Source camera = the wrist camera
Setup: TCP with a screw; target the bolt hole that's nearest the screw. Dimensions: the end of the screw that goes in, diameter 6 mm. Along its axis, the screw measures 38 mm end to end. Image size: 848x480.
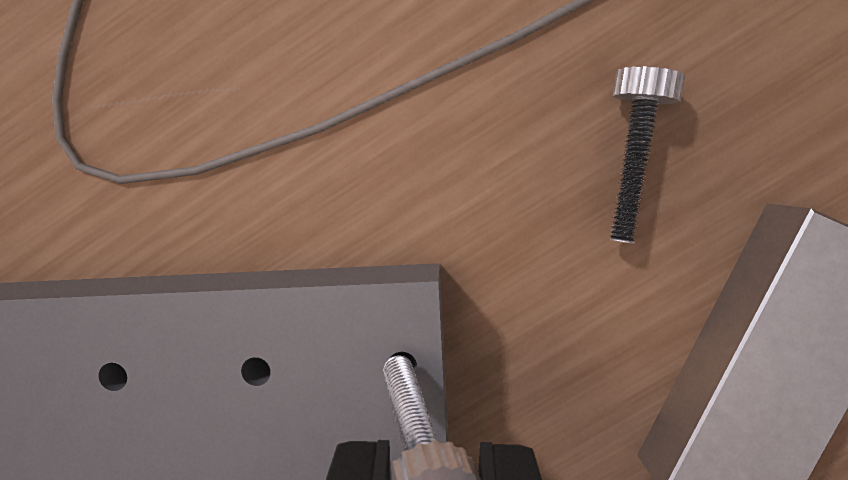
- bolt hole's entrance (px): (402, 366)
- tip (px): (397, 367)
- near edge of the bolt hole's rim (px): (405, 352)
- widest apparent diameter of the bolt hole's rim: 30 px
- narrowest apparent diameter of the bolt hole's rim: 29 px
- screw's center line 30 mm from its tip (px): (427, 470)
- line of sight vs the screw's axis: 32.9°
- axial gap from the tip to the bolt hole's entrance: 4.5 mm
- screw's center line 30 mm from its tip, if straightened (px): (380, 433)
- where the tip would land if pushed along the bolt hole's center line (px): (399, 360)
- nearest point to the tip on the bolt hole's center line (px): (400, 373)
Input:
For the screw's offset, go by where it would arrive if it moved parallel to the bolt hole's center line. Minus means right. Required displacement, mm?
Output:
-0.8 mm
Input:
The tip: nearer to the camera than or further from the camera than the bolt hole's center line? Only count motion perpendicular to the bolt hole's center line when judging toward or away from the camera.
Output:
nearer
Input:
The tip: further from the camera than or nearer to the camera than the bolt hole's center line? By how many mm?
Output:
nearer, 1.1 mm
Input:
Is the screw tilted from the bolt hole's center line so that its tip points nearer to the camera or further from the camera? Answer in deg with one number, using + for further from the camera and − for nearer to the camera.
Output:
-9.5
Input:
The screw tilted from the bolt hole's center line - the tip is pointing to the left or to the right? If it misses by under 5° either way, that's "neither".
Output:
left
